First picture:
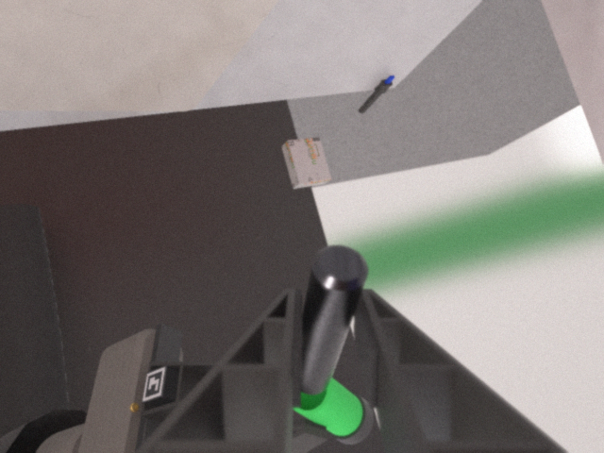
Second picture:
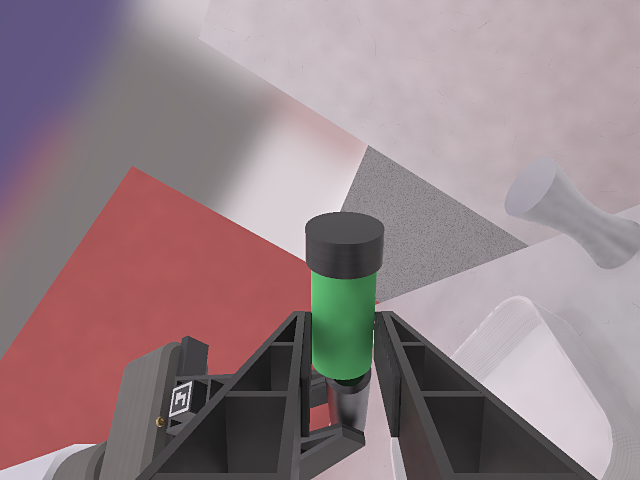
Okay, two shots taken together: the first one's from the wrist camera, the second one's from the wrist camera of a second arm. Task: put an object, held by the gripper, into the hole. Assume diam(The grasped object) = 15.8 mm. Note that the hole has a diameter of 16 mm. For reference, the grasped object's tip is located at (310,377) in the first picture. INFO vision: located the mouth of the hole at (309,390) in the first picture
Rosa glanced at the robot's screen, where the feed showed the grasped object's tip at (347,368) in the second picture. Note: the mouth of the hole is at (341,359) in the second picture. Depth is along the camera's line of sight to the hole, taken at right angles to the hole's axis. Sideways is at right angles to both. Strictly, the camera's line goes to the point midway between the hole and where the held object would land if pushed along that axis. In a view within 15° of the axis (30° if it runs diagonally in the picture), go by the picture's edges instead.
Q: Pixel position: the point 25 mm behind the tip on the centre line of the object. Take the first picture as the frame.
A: (318,348)

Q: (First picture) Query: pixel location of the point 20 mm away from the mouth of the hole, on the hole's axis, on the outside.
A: (286,374)

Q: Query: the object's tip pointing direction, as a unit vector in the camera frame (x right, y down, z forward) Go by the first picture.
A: [-0.10, 0.64, 0.76]

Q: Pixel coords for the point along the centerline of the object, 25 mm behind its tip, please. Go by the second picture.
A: (347,391)

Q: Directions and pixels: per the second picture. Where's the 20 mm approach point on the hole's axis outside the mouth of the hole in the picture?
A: (340,407)

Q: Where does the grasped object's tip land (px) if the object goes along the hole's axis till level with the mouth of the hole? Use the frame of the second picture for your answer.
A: (348,351)

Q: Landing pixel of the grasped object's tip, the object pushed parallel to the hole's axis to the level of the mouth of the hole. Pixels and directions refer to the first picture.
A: (318,382)

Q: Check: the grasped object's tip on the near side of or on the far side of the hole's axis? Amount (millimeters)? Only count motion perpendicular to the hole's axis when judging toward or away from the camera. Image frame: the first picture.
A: 2 mm to the near side

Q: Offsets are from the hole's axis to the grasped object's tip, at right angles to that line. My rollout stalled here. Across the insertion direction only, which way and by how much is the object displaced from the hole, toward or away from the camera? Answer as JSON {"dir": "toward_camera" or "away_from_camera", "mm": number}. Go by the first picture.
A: {"dir": "toward_camera", "mm": 2}

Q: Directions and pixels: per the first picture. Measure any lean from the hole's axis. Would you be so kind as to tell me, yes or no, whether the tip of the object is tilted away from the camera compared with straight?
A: Yes

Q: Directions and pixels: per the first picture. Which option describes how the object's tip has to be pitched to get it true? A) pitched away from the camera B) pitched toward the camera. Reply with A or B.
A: B

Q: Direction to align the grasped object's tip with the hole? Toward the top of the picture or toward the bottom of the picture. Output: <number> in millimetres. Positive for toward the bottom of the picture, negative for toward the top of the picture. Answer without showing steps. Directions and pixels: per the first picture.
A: 4

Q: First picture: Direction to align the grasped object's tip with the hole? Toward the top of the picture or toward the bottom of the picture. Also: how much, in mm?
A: 4 mm down

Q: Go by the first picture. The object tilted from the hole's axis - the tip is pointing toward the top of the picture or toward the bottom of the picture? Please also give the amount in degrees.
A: 22° down
